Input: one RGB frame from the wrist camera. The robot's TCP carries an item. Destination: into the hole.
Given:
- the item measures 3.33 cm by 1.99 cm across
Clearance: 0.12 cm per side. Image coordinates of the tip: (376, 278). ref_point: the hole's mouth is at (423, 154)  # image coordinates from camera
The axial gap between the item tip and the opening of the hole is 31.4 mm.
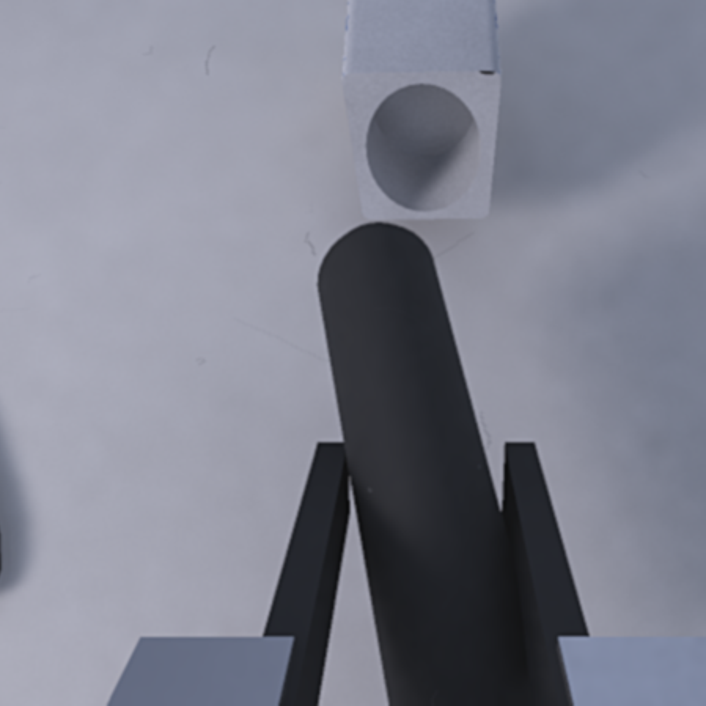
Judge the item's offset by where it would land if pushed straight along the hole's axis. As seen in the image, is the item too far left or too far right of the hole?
Too far left
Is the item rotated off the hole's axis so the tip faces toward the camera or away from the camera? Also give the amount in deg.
away, 1°
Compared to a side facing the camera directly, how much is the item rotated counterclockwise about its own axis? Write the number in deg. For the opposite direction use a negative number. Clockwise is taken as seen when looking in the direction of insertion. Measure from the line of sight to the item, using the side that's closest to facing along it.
-3
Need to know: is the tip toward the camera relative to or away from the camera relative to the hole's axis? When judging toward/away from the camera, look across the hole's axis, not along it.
toward
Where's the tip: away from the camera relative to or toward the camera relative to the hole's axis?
toward
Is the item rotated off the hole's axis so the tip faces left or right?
left
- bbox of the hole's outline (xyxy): [365, 84, 481, 211]
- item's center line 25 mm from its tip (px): (406, 414)
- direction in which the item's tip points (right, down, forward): [-0.21, -0.86, 0.47]
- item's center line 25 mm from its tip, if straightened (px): (370, 418)
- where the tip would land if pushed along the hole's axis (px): (381, 137)
